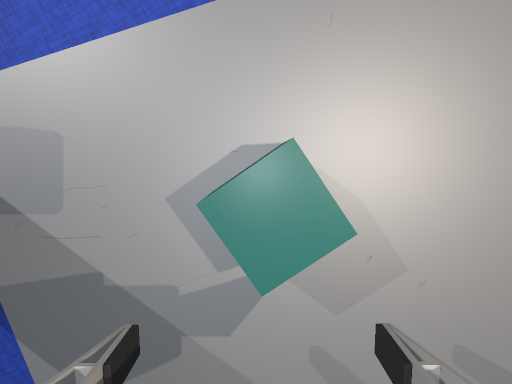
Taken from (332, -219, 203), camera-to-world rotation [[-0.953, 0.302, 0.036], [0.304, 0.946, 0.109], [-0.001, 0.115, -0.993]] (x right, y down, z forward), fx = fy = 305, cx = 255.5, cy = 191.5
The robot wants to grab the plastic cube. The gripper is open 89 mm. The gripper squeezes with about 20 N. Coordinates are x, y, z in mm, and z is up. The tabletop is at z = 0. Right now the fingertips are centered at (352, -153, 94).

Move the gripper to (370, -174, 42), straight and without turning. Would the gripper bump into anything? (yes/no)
yes
